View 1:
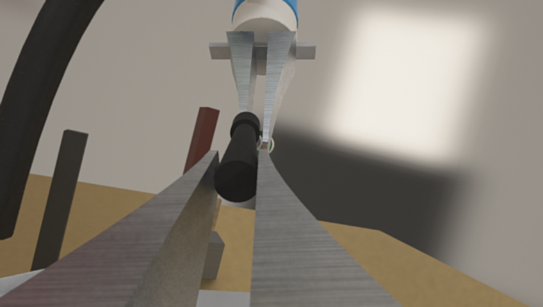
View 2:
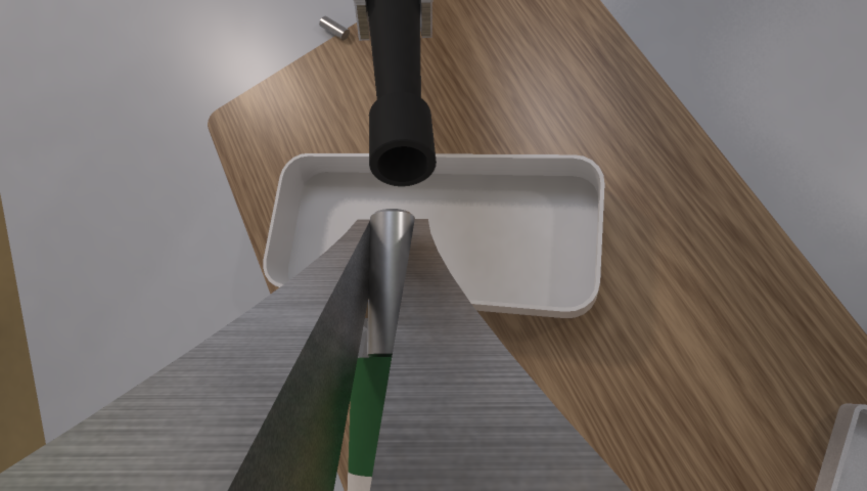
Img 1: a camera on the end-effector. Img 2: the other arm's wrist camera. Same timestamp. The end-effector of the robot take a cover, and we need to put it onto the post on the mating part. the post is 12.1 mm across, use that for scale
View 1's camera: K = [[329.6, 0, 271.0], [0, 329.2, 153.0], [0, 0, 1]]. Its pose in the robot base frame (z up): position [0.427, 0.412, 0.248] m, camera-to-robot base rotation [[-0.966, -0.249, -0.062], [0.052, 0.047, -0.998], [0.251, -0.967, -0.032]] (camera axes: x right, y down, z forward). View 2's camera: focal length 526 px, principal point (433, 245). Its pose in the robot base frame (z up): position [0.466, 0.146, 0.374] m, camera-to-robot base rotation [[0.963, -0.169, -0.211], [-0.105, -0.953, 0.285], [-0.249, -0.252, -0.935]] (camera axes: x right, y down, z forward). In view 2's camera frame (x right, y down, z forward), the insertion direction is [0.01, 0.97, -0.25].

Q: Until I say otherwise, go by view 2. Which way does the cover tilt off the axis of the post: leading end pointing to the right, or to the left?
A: Right

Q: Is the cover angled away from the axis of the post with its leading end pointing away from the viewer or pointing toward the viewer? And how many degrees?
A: Toward, 21 deg

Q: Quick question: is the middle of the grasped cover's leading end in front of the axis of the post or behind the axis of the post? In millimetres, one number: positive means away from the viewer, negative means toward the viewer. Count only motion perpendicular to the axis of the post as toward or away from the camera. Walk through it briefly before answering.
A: Leading end at (402, 164), post at (392, 214)
Gap along the axis ≈ 10.0 mm
Pushed straight on, it lands at (402, 201)
Its miss has a component of 12.7 px toward the viewer
Scale that way ≈ 1.22 px/mm
Offset = 12.7 / 1.22 = 10.4 mm
Final answer: -10.4
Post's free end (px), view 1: (253, 141)
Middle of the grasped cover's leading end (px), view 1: (246, 124)
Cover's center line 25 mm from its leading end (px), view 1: (244, 137)
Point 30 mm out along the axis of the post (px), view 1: (247, 140)
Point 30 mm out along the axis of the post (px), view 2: (394, 114)
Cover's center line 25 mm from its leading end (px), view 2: (399, 100)
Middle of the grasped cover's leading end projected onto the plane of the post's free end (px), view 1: (248, 126)
